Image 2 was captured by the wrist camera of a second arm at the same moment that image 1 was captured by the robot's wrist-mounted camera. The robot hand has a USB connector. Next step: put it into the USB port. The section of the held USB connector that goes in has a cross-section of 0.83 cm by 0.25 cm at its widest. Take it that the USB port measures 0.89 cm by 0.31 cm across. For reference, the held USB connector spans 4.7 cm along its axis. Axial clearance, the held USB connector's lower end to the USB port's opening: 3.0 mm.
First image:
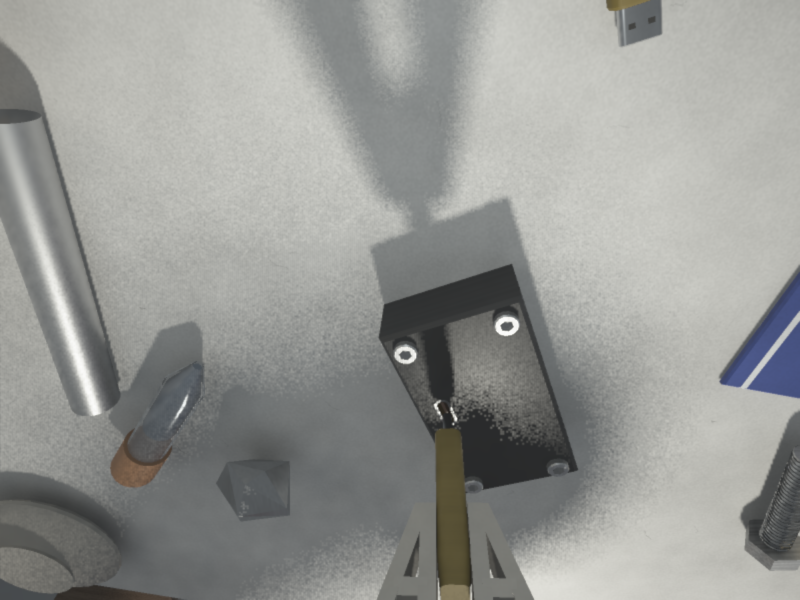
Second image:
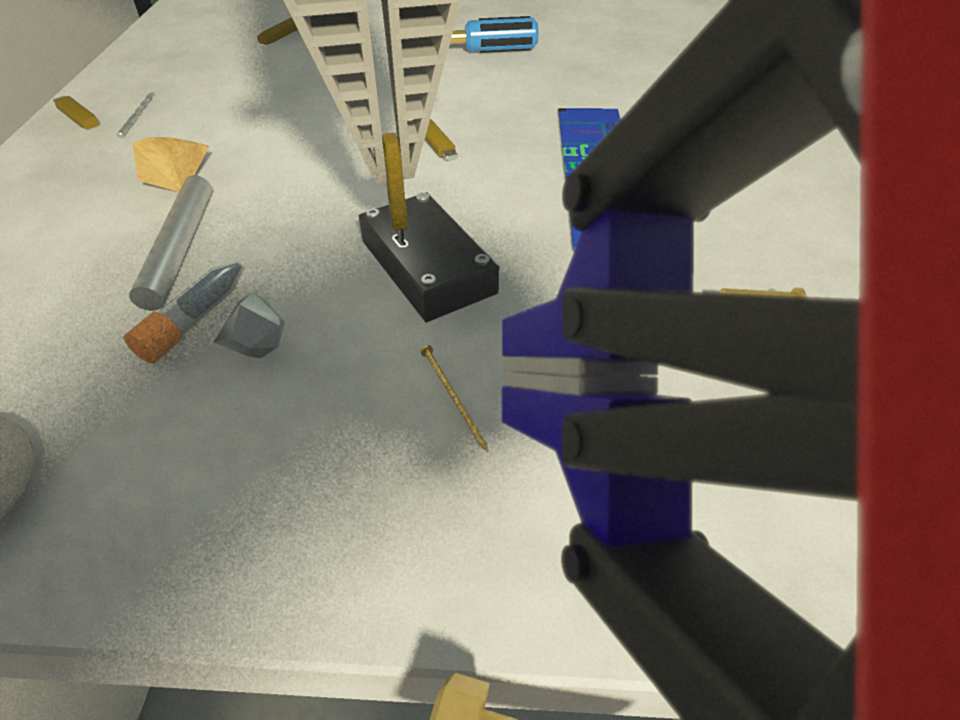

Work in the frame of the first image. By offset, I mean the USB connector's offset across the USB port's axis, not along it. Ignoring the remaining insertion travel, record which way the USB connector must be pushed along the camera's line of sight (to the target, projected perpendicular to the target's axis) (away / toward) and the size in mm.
Toward, 1.1 mm

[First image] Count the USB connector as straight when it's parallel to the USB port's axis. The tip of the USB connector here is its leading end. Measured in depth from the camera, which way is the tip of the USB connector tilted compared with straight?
Away from the camera

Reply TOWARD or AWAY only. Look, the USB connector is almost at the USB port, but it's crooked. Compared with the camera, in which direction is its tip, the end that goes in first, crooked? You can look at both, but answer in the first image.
AWAY

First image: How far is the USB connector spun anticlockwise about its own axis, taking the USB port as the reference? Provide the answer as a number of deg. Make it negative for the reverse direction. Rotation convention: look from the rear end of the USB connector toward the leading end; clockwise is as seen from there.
-18

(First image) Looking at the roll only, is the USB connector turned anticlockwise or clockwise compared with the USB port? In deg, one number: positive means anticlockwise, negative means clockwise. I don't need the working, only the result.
-18
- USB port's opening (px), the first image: (445, 412)
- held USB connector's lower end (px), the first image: (447, 423)
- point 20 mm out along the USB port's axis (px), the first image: (447, 471)
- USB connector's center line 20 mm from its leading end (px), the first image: (450, 482)
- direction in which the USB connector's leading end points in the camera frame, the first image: [0.05, -0.50, 0.86]
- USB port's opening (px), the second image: (400, 240)
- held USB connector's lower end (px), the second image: (400, 236)
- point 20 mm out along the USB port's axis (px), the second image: (395, 203)
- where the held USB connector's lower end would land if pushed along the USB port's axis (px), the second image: (401, 242)
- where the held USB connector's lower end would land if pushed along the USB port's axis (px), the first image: (447, 415)

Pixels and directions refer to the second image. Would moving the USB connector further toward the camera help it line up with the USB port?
No
